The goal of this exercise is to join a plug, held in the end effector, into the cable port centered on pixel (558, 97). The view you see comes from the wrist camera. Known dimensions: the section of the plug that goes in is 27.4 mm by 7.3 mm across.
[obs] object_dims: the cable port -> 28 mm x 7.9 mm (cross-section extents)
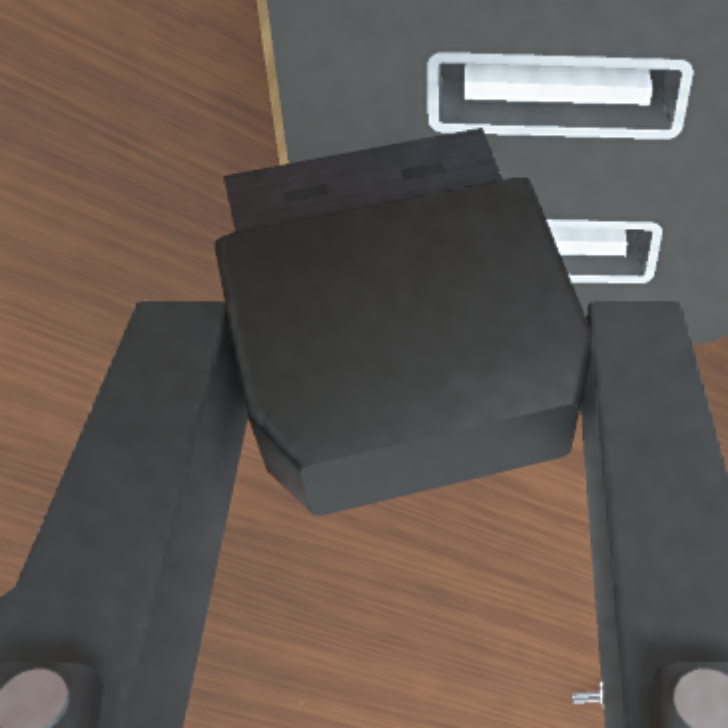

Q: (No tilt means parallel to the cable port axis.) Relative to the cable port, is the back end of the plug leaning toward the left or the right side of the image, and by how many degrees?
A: Toward the right side, 17 degrees

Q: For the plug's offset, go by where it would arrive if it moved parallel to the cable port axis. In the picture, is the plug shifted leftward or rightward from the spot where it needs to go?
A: It's shifted leftward.

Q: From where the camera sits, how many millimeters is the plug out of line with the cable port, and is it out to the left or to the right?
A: 22.0 mm, to the left

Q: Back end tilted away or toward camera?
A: away

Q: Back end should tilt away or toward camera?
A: toward

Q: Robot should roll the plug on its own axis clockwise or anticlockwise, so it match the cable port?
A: clockwise

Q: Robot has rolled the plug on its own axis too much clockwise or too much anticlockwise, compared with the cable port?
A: anticlockwise

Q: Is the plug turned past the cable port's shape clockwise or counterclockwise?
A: counterclockwise
